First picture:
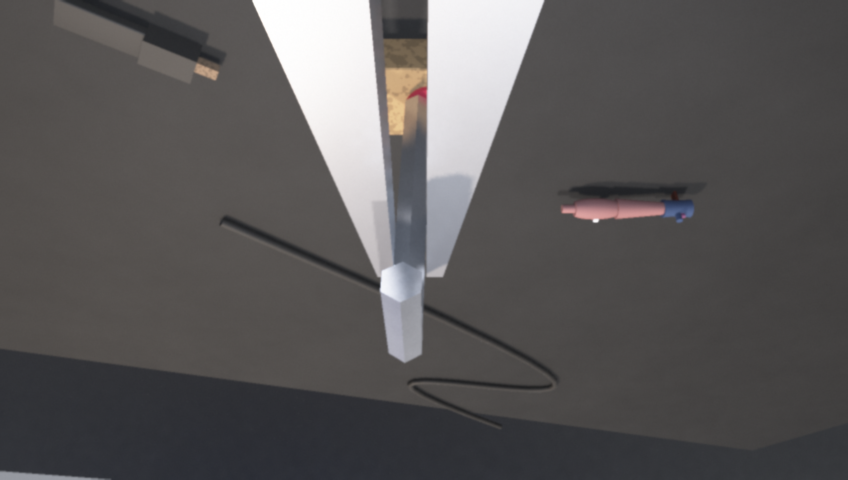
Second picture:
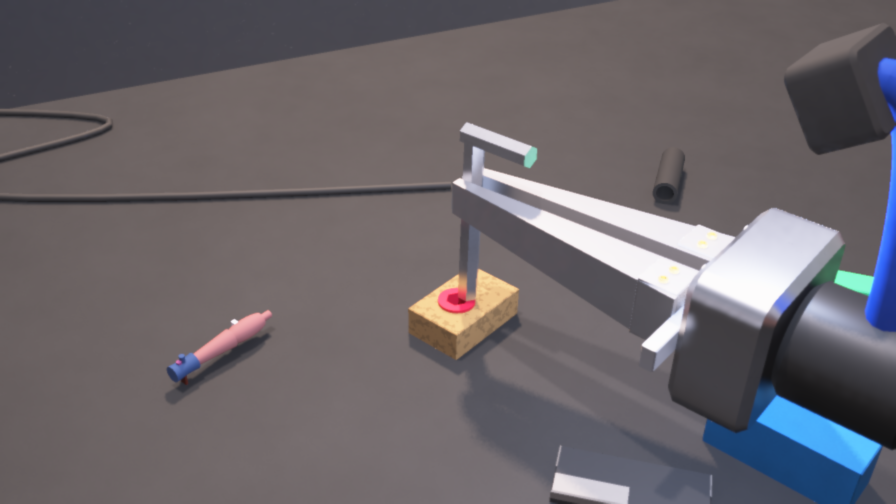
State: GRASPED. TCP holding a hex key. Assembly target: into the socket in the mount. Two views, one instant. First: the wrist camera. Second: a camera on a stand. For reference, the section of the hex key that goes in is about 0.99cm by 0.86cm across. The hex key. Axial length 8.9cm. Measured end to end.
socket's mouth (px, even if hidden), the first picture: (431, 110)
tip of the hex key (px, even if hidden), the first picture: (418, 104)
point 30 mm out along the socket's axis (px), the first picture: (431, 177)
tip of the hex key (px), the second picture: (467, 296)
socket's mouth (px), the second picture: (456, 299)
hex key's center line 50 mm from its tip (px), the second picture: (471, 204)
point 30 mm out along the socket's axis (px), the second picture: (458, 246)
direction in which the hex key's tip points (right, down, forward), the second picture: [-0.03, 0.84, 0.54]
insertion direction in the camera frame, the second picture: [-0.02, 0.82, 0.57]
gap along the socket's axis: 1 mm
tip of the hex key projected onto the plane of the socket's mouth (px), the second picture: (467, 297)
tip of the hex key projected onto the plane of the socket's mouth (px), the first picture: (418, 103)

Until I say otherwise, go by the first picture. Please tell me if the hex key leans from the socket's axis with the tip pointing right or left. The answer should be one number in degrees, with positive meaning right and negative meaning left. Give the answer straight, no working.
2

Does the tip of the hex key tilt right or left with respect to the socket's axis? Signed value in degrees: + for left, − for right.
-2

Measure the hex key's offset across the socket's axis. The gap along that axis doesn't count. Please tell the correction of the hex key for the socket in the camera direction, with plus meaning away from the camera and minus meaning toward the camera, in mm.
+3 mm

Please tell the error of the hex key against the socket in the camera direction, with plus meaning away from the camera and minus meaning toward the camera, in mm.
-3 mm
